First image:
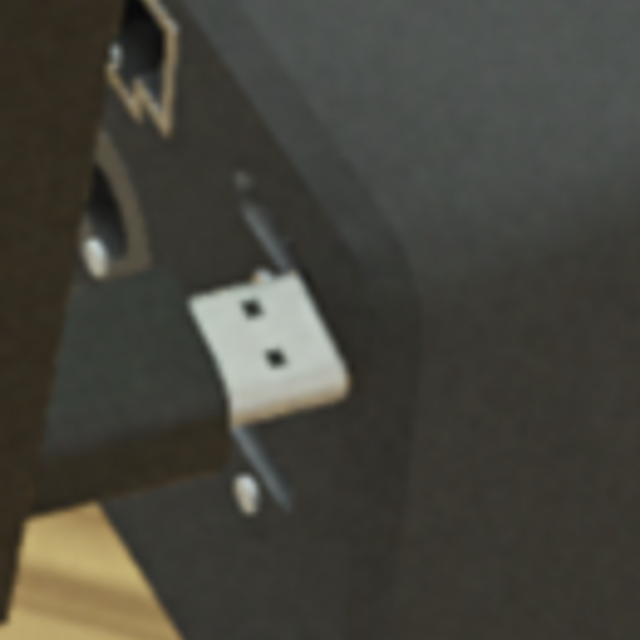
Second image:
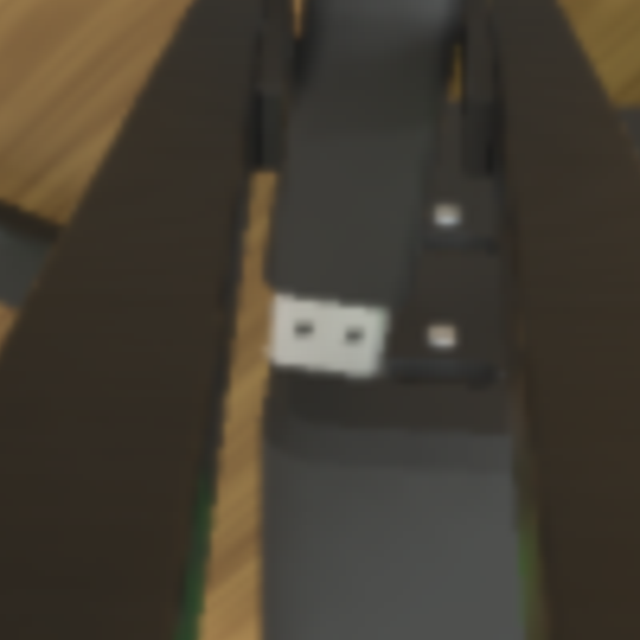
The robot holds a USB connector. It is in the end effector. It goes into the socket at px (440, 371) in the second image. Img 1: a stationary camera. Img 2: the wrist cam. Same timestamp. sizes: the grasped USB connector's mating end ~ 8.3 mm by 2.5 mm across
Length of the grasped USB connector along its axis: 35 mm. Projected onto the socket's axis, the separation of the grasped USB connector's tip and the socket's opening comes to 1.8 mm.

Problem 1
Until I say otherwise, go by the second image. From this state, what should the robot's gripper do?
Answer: Swing the USB connector's tail end 7° left, pivoting on its tip. Roll it 2° clockwise, as seen from its tail end. Shift the USB connector 9 mm right and 2 mm to the far side. Then push it straight in.
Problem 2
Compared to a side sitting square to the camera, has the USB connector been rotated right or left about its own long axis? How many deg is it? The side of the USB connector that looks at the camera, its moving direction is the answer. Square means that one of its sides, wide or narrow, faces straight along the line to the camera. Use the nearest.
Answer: Right, 3°
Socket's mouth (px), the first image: [274, 237]
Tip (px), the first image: [321, 334]
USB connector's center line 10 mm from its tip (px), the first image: [146, 379]
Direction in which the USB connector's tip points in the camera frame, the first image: [0.96, -0.21, 0.19]
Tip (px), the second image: [322, 362]
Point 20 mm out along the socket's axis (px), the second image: [450, 132]
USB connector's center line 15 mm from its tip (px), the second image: [352, 181]
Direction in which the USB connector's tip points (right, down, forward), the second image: [-0.15, 0.90, 0.41]
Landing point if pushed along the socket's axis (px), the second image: [322, 382]
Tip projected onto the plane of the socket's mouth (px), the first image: [351, 323]
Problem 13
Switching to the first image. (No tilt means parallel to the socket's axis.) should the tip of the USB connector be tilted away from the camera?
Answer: yes
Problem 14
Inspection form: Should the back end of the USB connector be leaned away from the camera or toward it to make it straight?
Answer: The back end should be leaned 6° toward the camera.
